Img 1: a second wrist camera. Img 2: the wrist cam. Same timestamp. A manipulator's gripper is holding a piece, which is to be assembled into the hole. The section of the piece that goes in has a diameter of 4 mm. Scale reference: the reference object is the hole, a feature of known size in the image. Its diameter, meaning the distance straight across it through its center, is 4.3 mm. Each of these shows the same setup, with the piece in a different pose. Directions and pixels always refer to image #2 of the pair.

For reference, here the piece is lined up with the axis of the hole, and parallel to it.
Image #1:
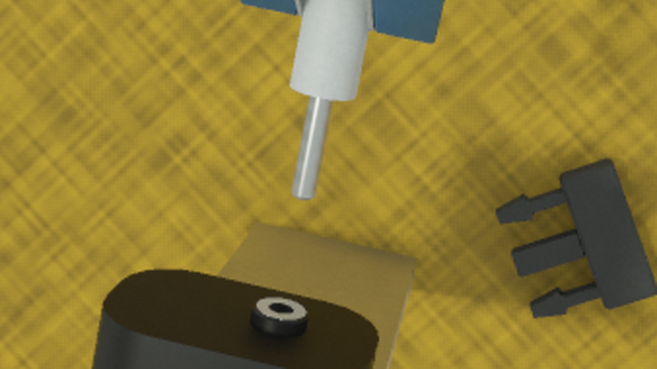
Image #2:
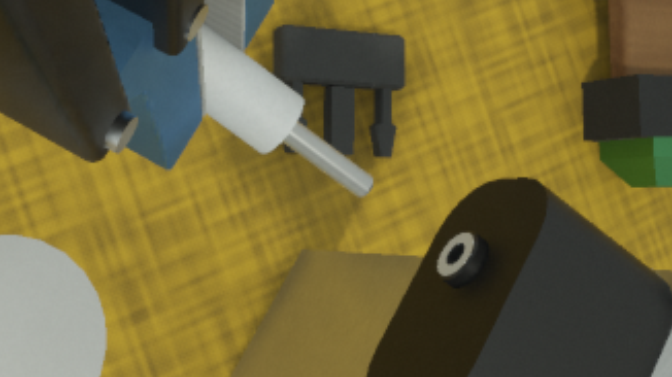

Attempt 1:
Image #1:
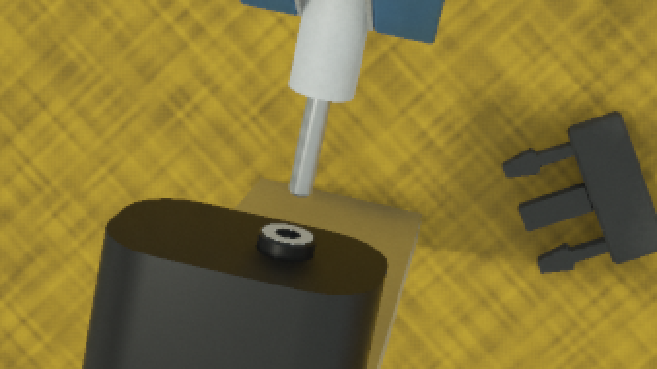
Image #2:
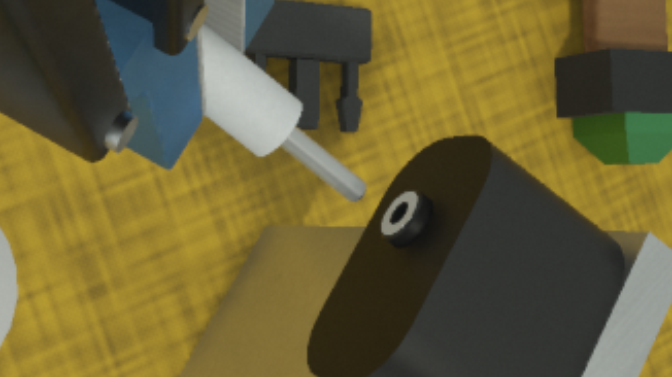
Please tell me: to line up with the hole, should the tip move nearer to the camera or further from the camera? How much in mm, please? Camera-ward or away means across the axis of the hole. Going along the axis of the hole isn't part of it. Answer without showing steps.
nearer, 4.0 mm

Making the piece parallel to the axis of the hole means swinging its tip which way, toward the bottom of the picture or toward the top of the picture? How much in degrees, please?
up, 2 degrees

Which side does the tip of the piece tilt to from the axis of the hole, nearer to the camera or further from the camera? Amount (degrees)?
further, 2 degrees
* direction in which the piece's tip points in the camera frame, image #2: [0.74, 0.60, 0.31]

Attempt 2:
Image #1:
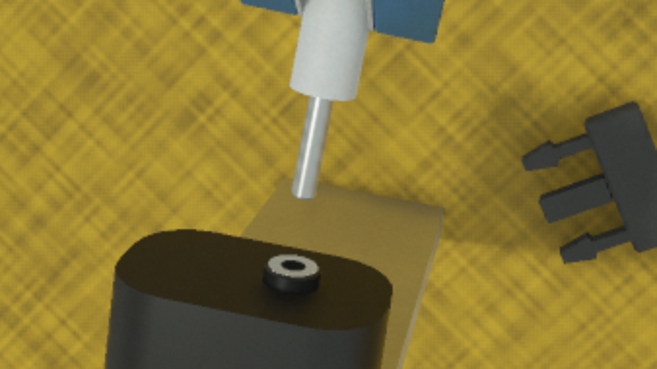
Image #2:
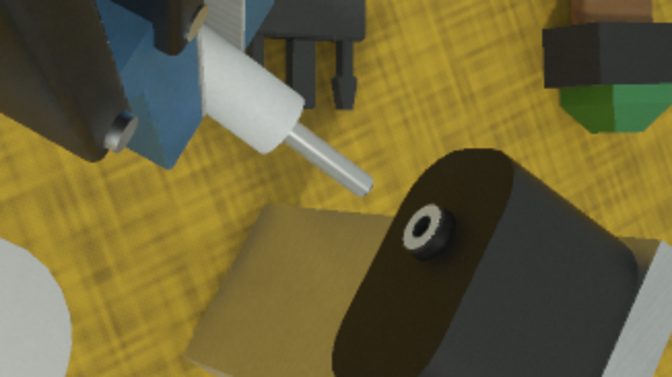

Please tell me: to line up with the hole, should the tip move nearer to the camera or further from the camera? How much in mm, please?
further, 0.1 mm

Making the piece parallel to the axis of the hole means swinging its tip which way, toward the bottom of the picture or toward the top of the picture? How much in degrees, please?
up, 1 degree

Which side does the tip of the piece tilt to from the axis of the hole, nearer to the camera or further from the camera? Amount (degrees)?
nearer, 4 degrees
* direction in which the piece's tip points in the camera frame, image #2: [0.77, 0.57, 0.27]

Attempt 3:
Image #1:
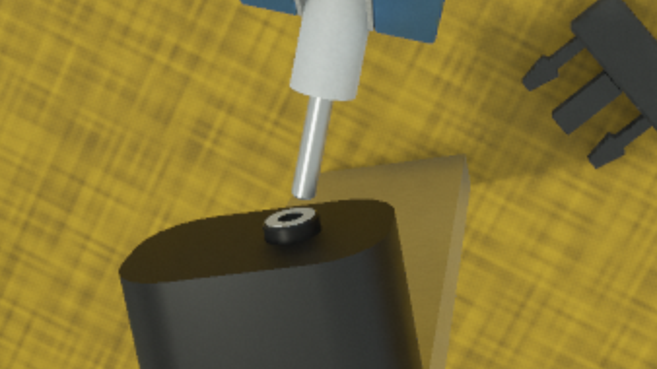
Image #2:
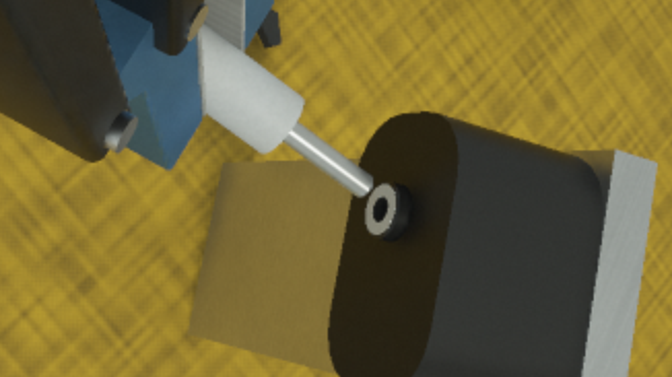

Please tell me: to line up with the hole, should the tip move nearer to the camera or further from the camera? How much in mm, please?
nearer, 0.4 mm

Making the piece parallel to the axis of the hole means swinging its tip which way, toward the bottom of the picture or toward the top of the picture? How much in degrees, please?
up, 20 degrees

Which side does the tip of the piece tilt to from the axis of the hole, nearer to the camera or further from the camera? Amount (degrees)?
nearer, 7 degrees
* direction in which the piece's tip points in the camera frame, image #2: [0.77, 0.57, 0.27]

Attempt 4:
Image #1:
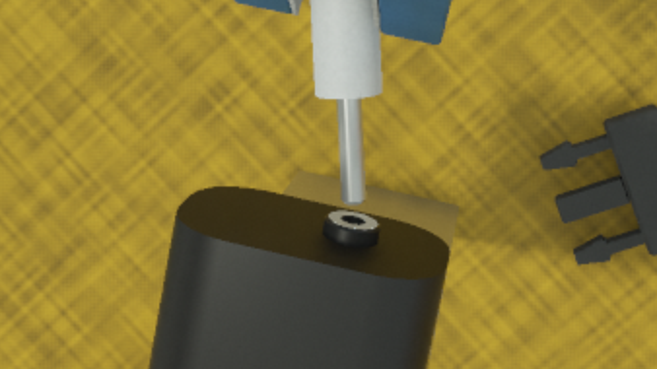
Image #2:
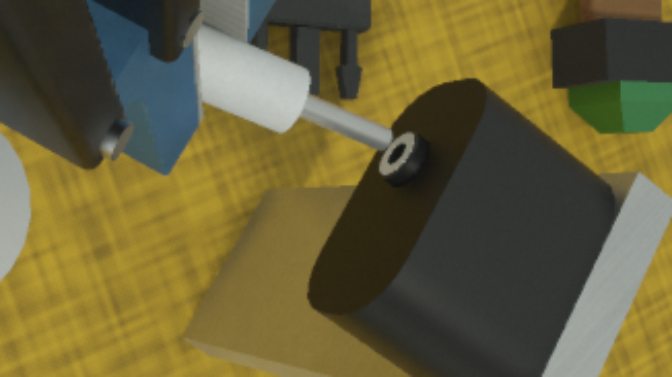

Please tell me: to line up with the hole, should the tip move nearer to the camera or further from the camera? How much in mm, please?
further, 2.6 mm

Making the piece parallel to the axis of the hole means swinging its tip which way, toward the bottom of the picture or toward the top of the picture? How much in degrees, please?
down, 13 degrees

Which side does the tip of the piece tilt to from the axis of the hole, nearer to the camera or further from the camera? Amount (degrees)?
further, 4 degrees
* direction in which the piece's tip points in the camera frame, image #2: [0.87, 0.36, 0.33]
